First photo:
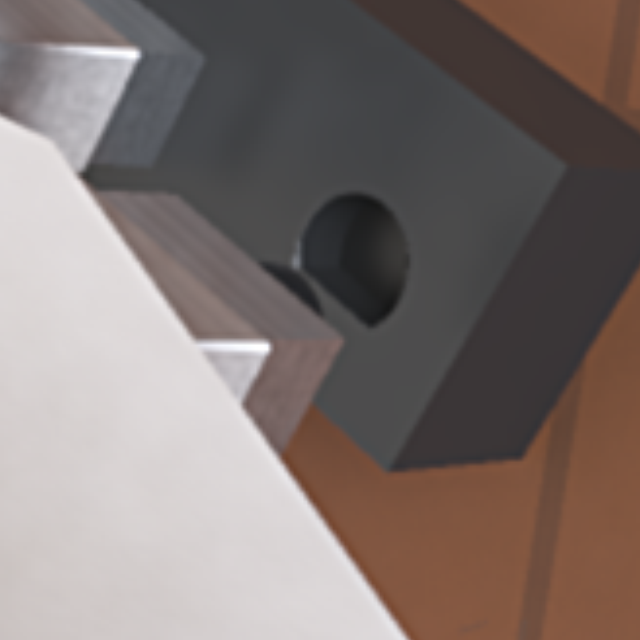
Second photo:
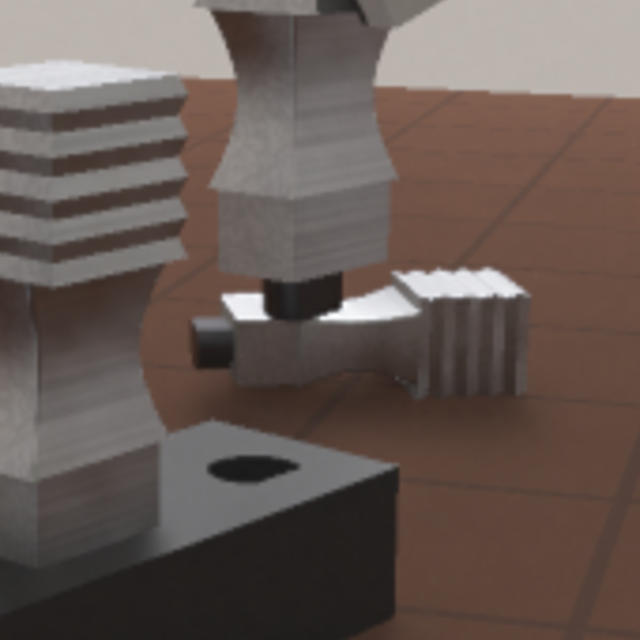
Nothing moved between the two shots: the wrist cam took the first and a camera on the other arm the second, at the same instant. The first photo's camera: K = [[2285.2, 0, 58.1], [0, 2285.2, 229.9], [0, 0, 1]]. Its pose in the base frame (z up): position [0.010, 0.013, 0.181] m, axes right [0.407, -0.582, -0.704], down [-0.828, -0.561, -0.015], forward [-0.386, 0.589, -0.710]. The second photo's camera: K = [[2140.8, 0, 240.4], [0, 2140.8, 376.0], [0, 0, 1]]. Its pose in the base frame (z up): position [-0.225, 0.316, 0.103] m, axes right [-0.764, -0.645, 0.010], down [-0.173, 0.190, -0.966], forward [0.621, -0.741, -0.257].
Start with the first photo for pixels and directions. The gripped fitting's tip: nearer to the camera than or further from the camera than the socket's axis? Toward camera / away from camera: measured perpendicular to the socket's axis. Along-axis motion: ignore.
nearer
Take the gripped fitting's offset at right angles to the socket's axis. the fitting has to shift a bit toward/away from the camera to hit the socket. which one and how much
away, 6.8 mm
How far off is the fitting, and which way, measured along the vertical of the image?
5.5 mm toward the bottom
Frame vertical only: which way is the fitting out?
Toward the bottom
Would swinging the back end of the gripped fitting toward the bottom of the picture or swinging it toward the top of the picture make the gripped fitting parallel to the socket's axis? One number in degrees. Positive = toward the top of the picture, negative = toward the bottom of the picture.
0
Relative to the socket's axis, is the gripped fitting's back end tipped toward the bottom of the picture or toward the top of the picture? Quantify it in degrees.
0 degrees
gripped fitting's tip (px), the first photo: (273, 328)
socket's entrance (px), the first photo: (350, 262)
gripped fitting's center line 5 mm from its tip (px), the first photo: (233, 329)
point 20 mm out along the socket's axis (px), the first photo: (200, 260)
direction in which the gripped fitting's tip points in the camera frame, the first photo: [0.69, 0.02, 0.72]
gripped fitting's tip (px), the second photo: (303, 313)
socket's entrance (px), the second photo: (255, 469)
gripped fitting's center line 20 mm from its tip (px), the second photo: (305, 158)
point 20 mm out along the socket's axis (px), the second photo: (257, 317)
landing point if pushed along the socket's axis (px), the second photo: (300, 455)
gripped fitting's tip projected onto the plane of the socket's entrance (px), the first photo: (415, 324)
